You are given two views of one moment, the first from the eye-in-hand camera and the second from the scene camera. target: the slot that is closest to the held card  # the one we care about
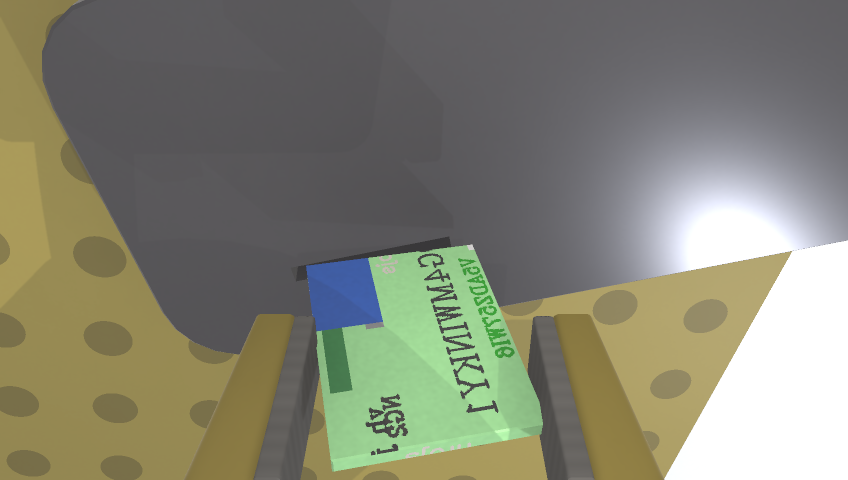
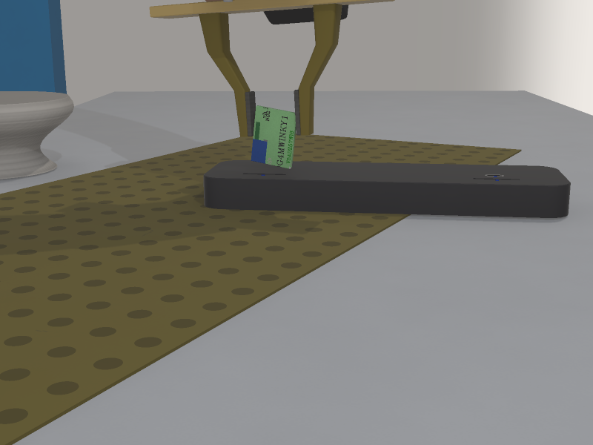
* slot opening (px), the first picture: (371, 259)
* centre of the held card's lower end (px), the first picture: (390, 259)
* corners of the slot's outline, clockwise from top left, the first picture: (290, 267), (449, 236), (452, 250), (295, 281)
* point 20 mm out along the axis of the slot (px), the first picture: (371, 349)
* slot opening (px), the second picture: (264, 174)
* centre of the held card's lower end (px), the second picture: (271, 164)
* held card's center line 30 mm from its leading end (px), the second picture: (276, 112)
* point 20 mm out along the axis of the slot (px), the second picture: (263, 138)
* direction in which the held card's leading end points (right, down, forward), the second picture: [-0.11, 0.92, 0.37]
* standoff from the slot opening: 5.1 mm
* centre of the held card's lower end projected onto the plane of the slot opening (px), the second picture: (271, 173)
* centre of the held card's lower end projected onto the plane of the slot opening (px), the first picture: (389, 239)
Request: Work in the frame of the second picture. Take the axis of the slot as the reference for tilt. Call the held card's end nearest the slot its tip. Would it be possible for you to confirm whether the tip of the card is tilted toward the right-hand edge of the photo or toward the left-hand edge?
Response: It is tilted toward the left-hand edge.
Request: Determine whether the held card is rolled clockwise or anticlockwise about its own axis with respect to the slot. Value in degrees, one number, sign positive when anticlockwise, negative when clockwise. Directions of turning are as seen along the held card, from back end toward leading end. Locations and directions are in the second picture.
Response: -11.1
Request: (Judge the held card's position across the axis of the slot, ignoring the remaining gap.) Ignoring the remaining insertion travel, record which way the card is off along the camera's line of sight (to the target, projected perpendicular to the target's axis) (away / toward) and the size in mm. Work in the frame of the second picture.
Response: Away, 2.1 mm
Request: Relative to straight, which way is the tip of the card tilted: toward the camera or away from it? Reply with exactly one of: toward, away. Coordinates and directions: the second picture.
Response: away
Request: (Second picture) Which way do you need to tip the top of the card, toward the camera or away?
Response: away
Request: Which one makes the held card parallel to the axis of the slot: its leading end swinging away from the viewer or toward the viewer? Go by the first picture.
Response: away
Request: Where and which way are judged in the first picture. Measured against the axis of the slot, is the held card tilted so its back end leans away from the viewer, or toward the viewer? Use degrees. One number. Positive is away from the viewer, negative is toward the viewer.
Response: 4.8
